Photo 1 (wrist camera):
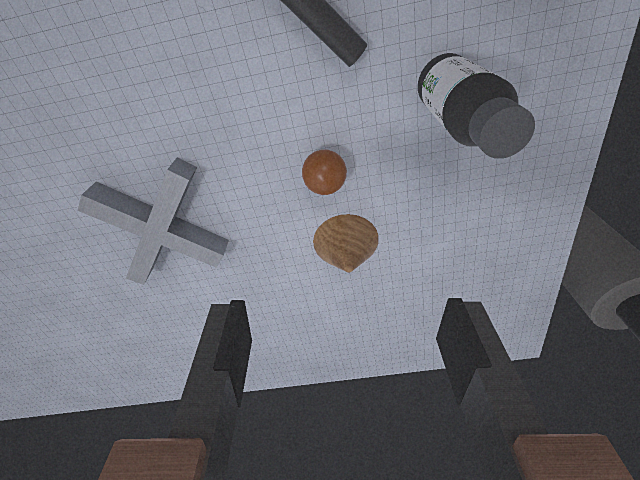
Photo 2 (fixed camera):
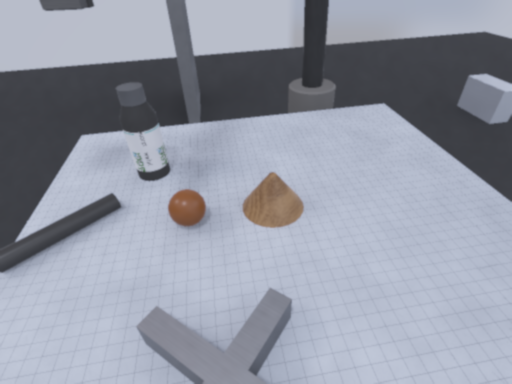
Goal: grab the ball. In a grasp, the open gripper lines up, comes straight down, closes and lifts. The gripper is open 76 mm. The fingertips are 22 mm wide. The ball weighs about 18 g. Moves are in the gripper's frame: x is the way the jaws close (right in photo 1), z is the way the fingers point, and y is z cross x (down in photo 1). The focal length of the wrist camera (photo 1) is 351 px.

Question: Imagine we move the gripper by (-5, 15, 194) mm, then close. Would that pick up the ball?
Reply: Yes.
